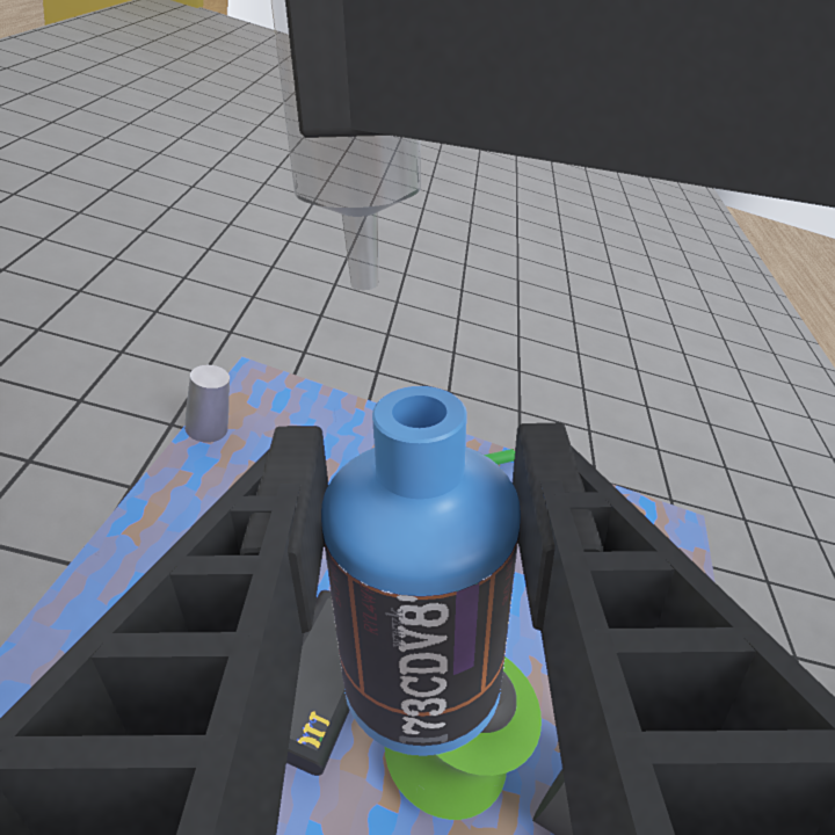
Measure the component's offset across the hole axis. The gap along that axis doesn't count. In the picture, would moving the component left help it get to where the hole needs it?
No
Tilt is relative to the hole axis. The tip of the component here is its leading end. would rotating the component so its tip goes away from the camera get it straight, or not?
yes
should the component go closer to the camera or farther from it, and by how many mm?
closer to the camera, 6.7 mm
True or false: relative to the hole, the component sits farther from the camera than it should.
True
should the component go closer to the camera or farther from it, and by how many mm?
closer to the camera, 6.7 mm
